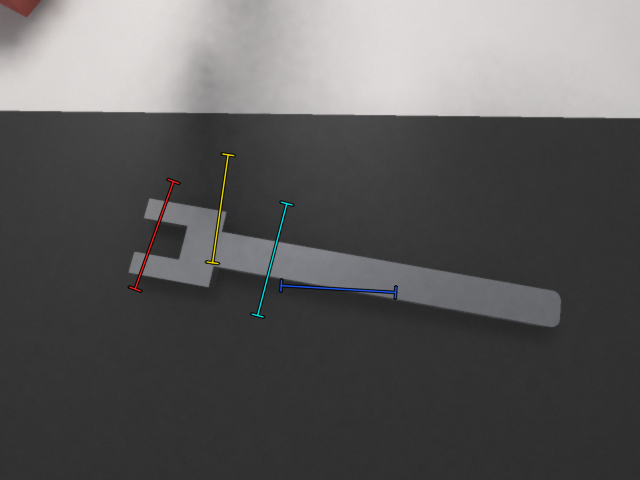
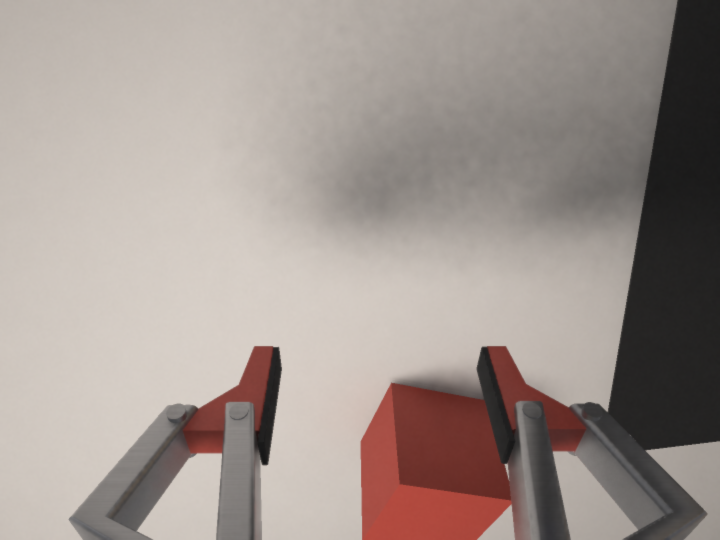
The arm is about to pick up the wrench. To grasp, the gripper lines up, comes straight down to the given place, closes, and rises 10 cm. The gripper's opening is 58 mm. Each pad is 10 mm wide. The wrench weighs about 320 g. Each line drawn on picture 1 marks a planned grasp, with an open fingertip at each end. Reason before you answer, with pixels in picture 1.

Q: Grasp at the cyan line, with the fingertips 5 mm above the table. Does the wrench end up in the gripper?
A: Open fingertips: [257, 315] and [286, 203]
Way in: clear.
The fingers overlap it by 5 mm from their tips.
Width at the pads: 16 mm
Once gripped, the pads press on it head-on.
Weight: about 320 g
Center of mass: [326, 269], 28 mm horizontally from the middle of where it's gripped
The pads can hold that.
Answer: Yes.
